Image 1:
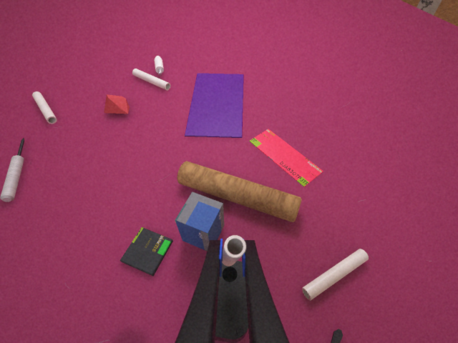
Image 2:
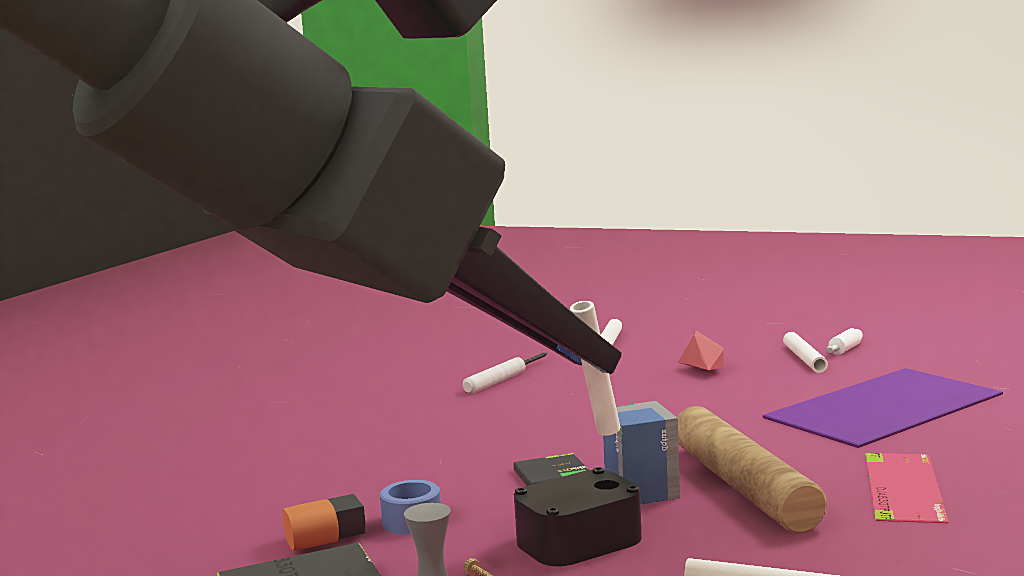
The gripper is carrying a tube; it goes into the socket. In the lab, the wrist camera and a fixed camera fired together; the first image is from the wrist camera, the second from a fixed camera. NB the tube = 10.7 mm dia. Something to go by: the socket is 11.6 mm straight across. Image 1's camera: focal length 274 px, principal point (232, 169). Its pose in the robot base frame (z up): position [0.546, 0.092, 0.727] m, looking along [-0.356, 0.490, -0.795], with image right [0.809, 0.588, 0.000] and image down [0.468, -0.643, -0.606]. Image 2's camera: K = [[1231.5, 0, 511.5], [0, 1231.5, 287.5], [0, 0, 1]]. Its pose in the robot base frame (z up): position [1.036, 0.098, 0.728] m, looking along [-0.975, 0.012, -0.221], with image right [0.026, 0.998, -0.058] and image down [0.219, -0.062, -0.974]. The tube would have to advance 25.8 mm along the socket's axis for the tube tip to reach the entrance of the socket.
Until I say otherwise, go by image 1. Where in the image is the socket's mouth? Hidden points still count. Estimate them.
(229, 274)
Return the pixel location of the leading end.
(228, 258)
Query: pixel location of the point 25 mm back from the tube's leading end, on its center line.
(230, 254)
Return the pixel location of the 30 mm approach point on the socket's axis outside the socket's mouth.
(229, 260)
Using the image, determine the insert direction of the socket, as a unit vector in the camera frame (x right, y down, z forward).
[0.00, 0.61, 0.80]
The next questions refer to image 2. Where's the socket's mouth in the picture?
(606, 484)
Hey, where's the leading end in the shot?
(608, 429)
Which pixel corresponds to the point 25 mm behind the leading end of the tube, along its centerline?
(598, 381)
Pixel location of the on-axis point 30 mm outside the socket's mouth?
(603, 422)
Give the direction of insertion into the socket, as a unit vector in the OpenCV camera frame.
[0.06, 0.97, 0.22]
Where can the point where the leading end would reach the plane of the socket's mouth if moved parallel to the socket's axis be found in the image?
(611, 482)
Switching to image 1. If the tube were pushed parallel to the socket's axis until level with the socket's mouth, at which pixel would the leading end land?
(228, 269)
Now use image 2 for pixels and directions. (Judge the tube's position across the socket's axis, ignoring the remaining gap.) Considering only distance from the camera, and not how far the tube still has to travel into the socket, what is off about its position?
It is too far from the camera
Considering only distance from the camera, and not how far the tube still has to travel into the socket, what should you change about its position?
Move it closer to the camera
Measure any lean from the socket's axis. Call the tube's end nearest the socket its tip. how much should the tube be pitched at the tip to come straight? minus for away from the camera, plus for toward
+12°
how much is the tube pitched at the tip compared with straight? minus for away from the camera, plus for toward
-12°
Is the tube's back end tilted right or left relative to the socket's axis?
Left
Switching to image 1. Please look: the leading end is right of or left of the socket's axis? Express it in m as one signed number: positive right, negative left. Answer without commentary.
-0.0005
